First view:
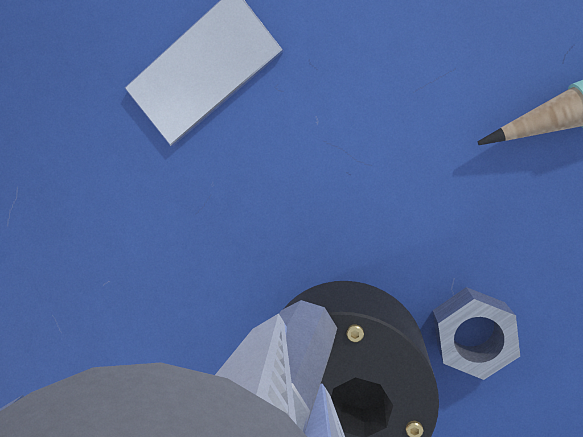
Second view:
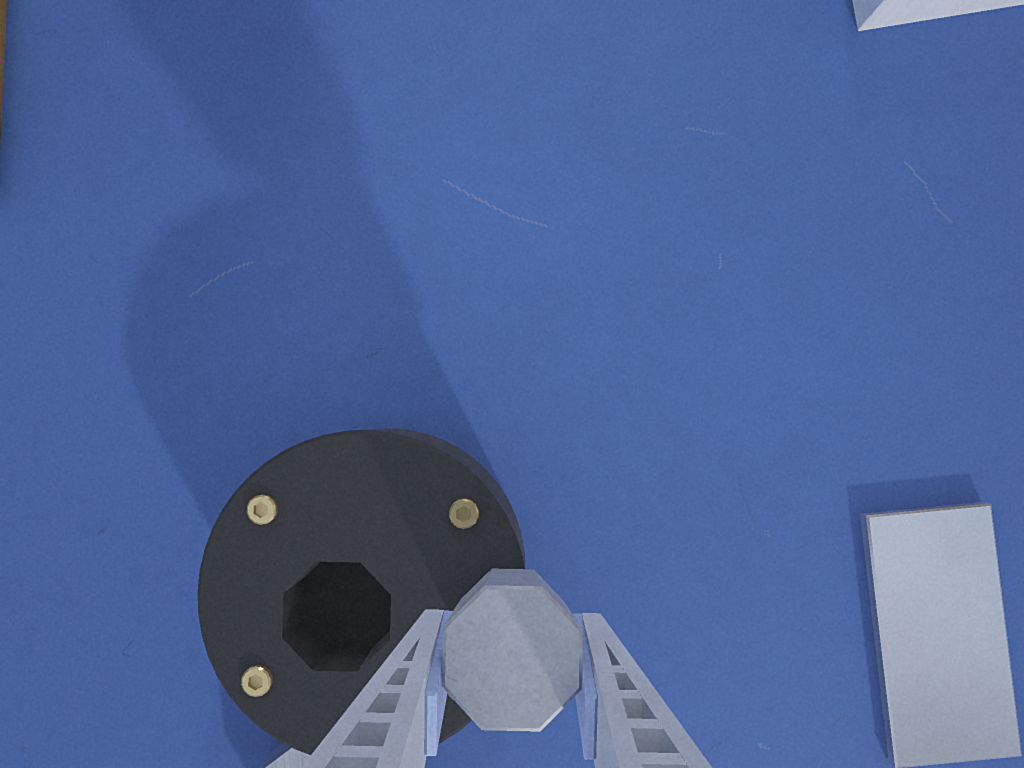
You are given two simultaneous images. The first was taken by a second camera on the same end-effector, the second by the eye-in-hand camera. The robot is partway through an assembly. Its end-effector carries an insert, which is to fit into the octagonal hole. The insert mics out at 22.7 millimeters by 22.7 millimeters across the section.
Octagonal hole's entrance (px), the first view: (360, 408)
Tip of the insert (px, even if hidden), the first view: (306, 329)
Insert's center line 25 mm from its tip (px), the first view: (292, 360)
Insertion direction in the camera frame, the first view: [0.13, -0.17, 0.98]
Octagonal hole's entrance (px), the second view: (336, 616)
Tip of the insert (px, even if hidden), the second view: (511, 620)
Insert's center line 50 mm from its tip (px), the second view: (512, 653)
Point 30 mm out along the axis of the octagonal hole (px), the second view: (305, 650)
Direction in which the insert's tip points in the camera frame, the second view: [0.00, 0.16, 0.99]
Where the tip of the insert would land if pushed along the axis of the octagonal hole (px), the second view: (512, 617)
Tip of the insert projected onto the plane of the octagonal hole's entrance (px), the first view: (307, 326)

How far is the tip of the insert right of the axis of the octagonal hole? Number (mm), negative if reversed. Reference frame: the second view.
40

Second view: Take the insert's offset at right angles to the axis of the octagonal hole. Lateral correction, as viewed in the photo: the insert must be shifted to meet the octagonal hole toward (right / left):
Left

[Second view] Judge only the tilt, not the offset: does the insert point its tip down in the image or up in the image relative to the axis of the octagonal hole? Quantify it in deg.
Down, 6.5°

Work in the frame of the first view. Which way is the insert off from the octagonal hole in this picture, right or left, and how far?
Left, 24 mm

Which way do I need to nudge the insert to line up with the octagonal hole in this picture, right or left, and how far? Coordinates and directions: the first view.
Right, 24 mm
